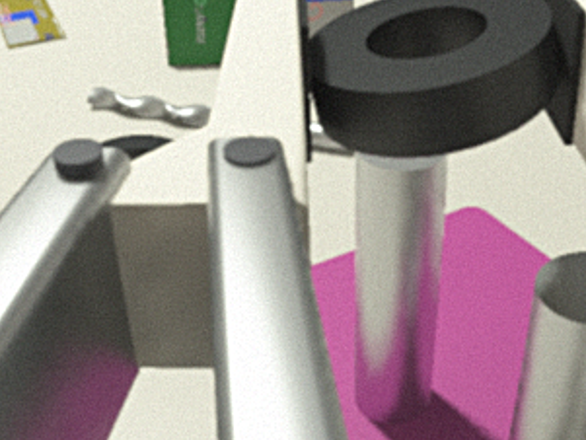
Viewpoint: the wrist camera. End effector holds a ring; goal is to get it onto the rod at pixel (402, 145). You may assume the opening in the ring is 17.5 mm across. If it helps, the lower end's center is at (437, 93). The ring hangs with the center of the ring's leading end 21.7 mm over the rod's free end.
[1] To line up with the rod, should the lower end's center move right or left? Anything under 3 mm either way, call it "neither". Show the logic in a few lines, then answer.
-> Lower end at (437, 93), rod at (402, 145)
Gap along the axis ≈ 21.7 mm
Pushed straight on, it lands at (431, 216)
Its miss has a component of 31.9 px right
Scale that way ≈ 6.04 px/mm
Offset = 31.9 / 6.04 = 5.3 mm
Answer: left

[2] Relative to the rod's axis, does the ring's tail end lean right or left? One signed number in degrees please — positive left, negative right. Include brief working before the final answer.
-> Lower end at (437, 93)
10 mm back along its center line: (425, 30)
If it were straight, that would be at (439, 29)
The difference has a component of 13.5 px left
At about 7.17 px/mm, that's 13.5 / 7.17 = 1.9 mm
Its tail end leans asin(1.9 / 10) = 11° that way, so its lower end points right
Answer: 11

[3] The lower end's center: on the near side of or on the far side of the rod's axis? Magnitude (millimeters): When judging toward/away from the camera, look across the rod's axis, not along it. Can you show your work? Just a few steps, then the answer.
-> Lower end at (437, 93), rod at (402, 145)
Gap along the axis ≈ 21.7 mm
Pushed straight on, it lands at (431, 216)
Its miss has a component of 69.5 px to the near side
Scale that way ≈ 3.26 px/mm
Offset = 69.5 / 3.26 = 21.3 mm
Answer: near side, 21.3 mm

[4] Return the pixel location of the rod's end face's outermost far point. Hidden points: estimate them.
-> (403, 123)

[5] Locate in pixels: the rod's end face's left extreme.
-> (355, 144)

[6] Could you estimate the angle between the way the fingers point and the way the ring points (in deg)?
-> 92°

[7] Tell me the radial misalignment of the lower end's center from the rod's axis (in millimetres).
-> 21.9 mm
